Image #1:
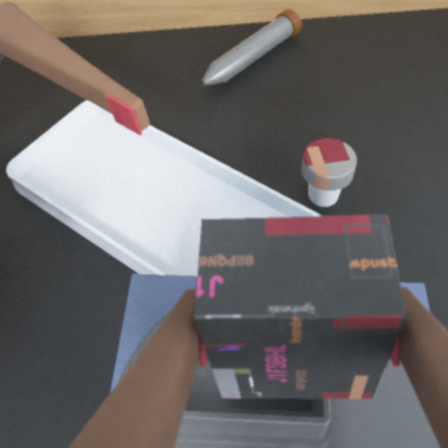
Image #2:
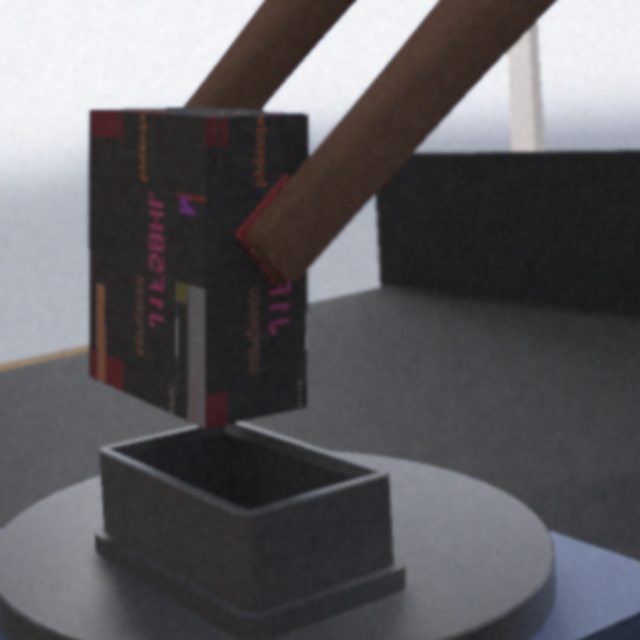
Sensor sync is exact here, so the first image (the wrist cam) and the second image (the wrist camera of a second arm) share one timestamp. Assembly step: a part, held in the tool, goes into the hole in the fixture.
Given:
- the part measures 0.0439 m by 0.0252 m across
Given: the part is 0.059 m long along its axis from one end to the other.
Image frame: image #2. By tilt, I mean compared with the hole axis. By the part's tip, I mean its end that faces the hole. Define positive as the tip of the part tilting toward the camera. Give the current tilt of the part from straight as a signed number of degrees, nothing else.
-2
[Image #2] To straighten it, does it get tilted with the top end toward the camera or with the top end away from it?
Top away
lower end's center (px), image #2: [192, 392]
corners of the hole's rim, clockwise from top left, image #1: [179, 321], [313, 326], [317, 410], [170, 403]
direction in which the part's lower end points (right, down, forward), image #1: [0.10, 0.62, 0.78]
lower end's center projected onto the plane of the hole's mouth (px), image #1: [292, 368]
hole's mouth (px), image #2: [236, 459]
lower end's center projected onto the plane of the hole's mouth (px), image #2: [195, 442]
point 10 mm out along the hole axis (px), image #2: [233, 409]
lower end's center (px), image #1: [294, 355]
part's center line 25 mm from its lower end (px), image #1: [294, 323]
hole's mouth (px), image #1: [244, 363]
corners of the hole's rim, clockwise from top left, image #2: [120, 448], [224, 423], [364, 471], [250, 504]
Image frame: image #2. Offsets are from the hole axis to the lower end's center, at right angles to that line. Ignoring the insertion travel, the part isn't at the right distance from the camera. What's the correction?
Bring it closer to the camera.
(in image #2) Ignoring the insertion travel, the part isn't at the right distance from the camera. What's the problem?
It's too far from the camera.
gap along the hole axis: 0.0106 m
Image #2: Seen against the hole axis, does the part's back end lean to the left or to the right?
right
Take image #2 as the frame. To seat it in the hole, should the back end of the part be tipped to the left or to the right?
left
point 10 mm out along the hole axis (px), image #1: [244, 352]
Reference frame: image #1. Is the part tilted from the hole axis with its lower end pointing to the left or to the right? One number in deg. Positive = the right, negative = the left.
4
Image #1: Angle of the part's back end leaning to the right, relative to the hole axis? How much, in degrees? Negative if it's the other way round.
-4
